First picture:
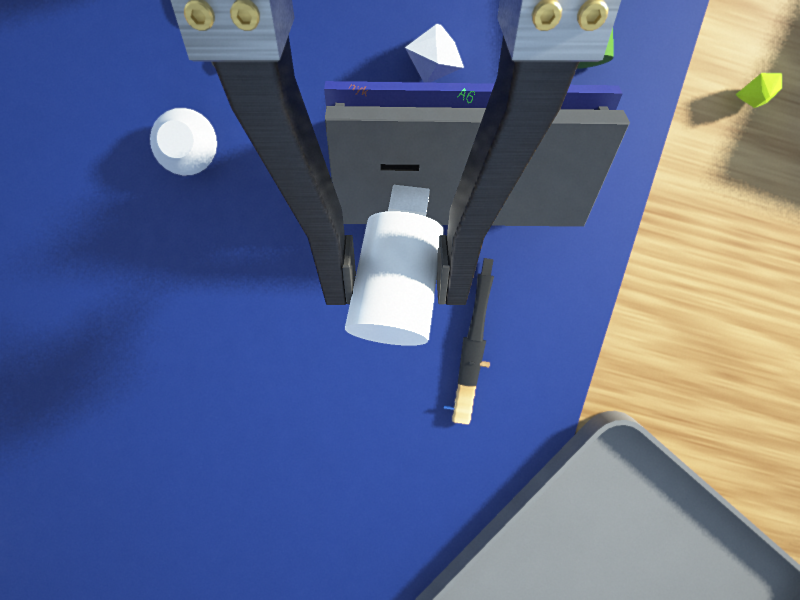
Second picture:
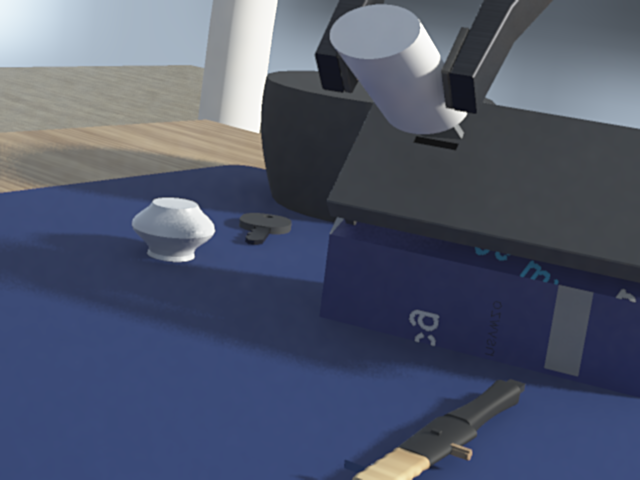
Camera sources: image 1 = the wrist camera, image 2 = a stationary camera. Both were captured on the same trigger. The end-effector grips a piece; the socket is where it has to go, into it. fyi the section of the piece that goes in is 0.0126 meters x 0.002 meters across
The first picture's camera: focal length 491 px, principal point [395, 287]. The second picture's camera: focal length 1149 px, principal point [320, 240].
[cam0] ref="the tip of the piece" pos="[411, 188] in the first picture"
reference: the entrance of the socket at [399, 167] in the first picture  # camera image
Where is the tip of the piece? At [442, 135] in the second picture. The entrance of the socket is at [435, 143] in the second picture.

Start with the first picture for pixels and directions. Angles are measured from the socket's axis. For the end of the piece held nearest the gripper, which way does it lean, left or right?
left
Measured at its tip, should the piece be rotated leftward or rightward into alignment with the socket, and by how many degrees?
Leftward, 9.1°
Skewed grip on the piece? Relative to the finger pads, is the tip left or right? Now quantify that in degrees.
8.8° right
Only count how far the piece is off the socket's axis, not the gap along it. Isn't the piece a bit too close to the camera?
No
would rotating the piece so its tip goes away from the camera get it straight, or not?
yes
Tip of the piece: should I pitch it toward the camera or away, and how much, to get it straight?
Away, 12.8°
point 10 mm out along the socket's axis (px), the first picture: [400, 186]
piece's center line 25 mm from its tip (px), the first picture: [400, 251]
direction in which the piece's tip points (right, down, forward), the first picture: [0.15, -0.89, 0.42]
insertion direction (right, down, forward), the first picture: [0.00, -0.79, 0.62]
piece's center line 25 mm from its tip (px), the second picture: [413, 90]
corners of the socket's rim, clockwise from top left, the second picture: [416, 135], [459, 143], [456, 150], [412, 142]
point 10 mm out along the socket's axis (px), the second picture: [431, 120]
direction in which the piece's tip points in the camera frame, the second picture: [0.40, 0.41, 0.82]
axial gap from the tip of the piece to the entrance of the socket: 7.7 mm
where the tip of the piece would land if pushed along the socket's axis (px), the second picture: [445, 152]
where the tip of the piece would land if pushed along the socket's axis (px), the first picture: [411, 173]
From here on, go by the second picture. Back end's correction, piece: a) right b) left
a
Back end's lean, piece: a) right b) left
b
